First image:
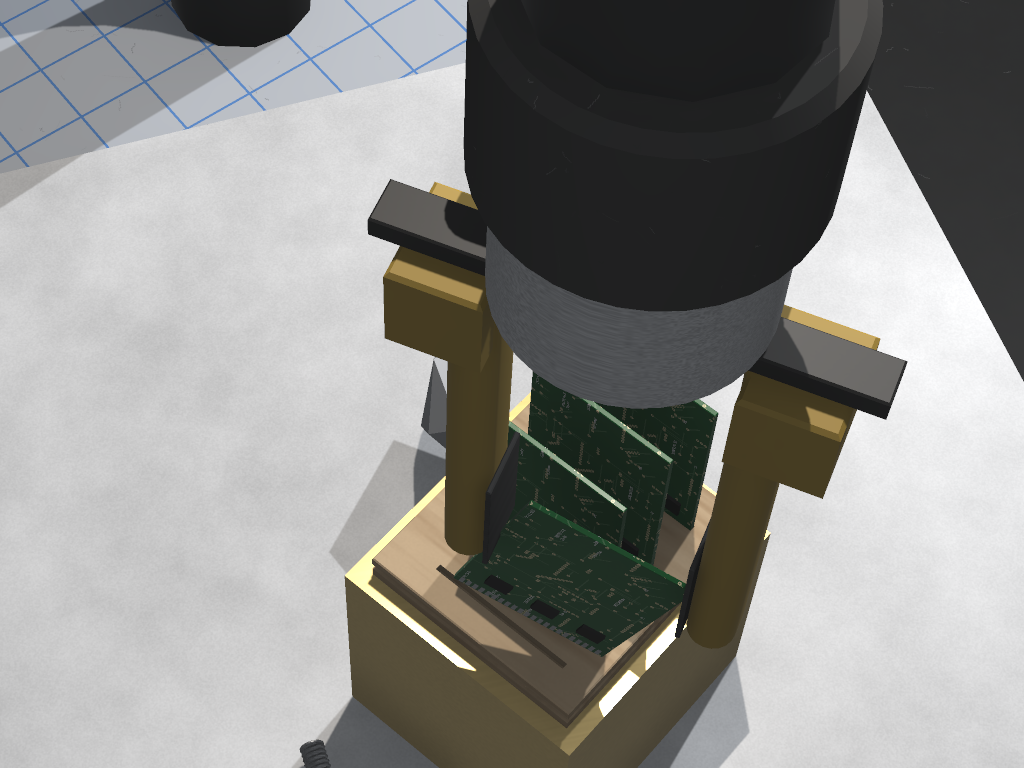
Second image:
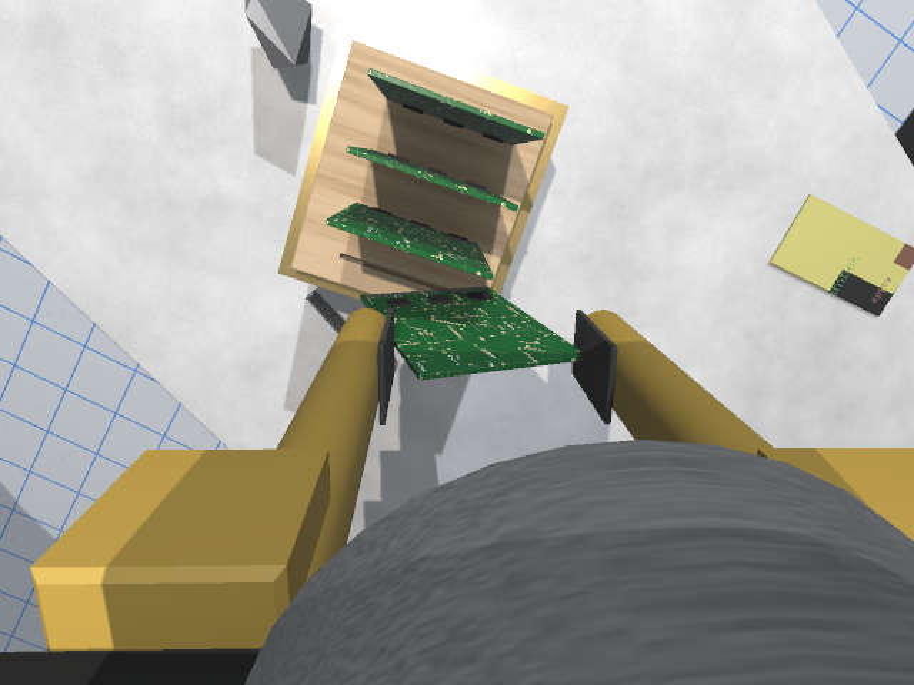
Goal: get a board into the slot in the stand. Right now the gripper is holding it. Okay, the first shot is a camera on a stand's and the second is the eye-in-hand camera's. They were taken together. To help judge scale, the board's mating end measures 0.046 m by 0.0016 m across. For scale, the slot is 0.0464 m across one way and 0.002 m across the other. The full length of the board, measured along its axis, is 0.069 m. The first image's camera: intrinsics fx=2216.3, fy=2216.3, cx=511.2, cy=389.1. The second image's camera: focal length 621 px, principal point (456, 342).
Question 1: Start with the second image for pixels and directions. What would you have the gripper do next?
Swing the board's tail end 18° left and 5° up in the image, pivoting on its leading end. Twist it 18° clockwise, as seen from its tail end. Move the board 0.009 m left and 0.003 m up in the image. Then push it straight in.
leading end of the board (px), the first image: (528, 615)
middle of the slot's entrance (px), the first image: (500, 615)
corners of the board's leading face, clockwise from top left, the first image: (456, 573), (602, 651), (600, 656), (454, 578)
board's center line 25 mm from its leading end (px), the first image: (557, 592)
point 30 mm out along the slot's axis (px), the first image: (504, 566)
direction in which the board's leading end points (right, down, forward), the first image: [-0.29, 0.33, 0.90]
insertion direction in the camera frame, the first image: [-0.03, 0.53, 0.85]
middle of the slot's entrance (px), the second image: (401, 275)
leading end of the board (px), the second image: (425, 292)
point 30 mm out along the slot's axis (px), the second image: (396, 292)
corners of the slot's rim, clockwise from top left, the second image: (340, 252), (461, 292), (459, 297), (339, 257)
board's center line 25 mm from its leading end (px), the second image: (449, 314)
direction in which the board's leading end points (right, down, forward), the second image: [-0.34, -0.35, 0.87]
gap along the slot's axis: 0.014 m
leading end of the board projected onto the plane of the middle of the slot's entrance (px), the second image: (426, 284)
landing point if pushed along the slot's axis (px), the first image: (526, 637)
